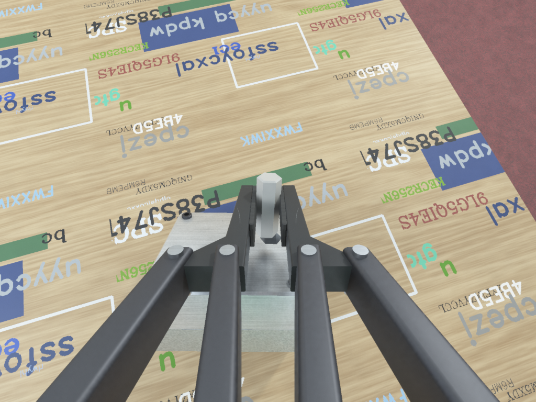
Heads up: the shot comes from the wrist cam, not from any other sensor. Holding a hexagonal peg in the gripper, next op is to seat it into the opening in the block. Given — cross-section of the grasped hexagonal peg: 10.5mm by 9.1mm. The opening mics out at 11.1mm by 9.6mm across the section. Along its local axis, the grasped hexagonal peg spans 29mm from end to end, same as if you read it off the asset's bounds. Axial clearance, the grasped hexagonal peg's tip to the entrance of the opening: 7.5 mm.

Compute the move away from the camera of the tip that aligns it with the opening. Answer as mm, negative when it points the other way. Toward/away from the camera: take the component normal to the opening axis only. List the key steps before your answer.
Tip at [266, 232], opening at [270, 237]
Gap along the axis ≈ 7.5 mm
Pushed straight in, it lands at [266, 245]
Its miss has a component of 7.3 px toward the camera
Scale that way ≈ 1.29 px/mm
Offset = 7.3 / 1.29 = 5.7 mm
=> 5.7
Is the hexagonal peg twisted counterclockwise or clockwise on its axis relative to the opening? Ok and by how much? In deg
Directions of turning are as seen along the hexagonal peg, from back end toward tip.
0°
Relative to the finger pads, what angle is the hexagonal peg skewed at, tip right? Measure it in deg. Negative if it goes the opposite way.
-3
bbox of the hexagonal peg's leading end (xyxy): [257, 227, 275, 237]
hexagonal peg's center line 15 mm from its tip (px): [267, 205]
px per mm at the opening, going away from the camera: 1.2
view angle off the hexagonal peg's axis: 53°
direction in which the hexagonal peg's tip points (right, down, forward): [-0.05, 0.86, 0.50]
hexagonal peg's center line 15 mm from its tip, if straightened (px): [266, 205]
